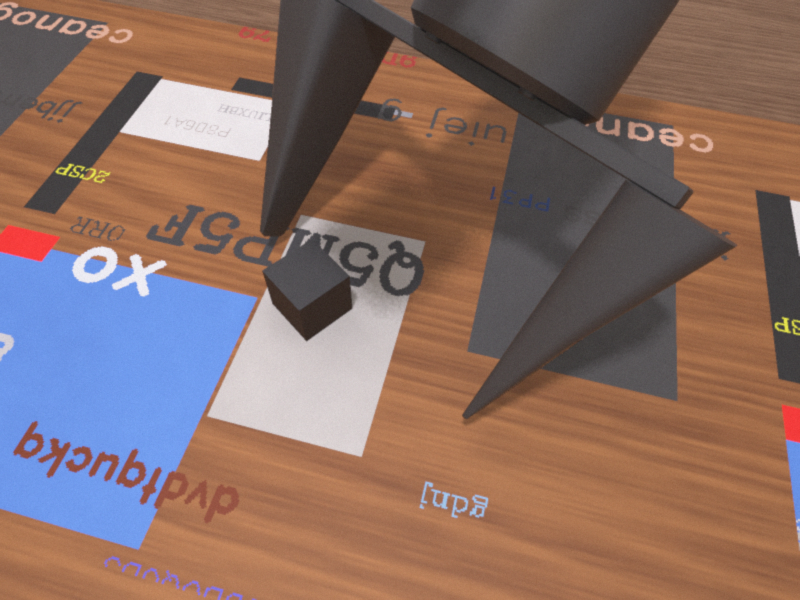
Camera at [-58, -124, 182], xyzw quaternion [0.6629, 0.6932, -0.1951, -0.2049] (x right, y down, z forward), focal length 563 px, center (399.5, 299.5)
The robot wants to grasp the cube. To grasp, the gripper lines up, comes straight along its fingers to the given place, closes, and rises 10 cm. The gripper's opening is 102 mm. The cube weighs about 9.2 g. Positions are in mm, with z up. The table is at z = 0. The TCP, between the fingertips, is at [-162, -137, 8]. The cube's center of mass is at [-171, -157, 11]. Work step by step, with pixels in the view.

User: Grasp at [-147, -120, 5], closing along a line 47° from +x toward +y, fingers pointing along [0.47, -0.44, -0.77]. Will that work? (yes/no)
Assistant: Open fingertips: [312, 274] and [521, 463]
Their height above the table: 5 mm
Way in: a finger hits the cube at [313, 243].
Answer: no
